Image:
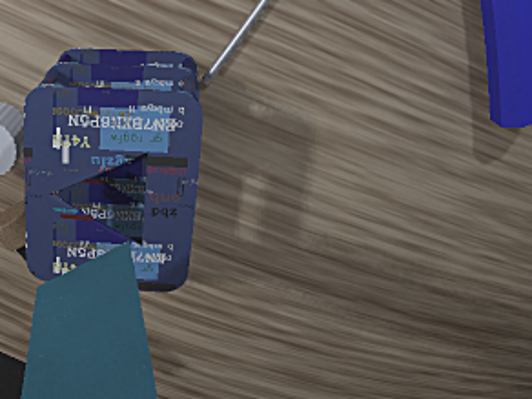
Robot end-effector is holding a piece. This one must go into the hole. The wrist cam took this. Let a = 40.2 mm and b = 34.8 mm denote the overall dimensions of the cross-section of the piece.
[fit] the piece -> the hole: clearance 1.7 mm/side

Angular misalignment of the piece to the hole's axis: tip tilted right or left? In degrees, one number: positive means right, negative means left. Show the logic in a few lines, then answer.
Tip at (98, 285)
50 mm back along its center line: (102, 365)
If it were straight, that would be at (74, 374)
The difference has a component of 24.0 px right
At about 3.25 px/mm, that's 24.0 / 3.25 = 7.4 mm
Its tail end leans asin(7.4 / 50) = 9° that way, so its tip points left
Answer: -9

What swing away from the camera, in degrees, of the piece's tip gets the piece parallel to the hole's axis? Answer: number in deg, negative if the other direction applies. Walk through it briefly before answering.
Tip at (98, 285)
50 mm back along its center line: (102, 365)
If it were straight, that would be at (74, 374)
The difference has a component of 13.0 px towards the camera
At about 2.11 px/mm, that's 13.0 / 2.11 = 6.2 mm
Its tail end leans asin(6.2 / 50) = 7° that way, so its tip points away from the camera
Answer: -7

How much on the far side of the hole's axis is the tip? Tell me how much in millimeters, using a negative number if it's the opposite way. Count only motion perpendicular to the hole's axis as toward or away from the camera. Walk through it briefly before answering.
Tip at (98, 285), hole at (113, 200)
Gap along the axis ≈ 37.5 mm
Pushed straight in, it lands at (110, 236)
Its miss has a component of 36.0 px away from the camera
Scale that way ≈ 1.93 px/mm
Offset = 36.0 / 1.93 = 18.7 mm
Answer: 18.7

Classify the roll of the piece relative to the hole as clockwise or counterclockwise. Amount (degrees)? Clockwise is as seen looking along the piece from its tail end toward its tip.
counterclockwise, 2°

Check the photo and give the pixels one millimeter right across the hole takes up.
2.3

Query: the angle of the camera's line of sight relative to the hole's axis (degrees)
29°
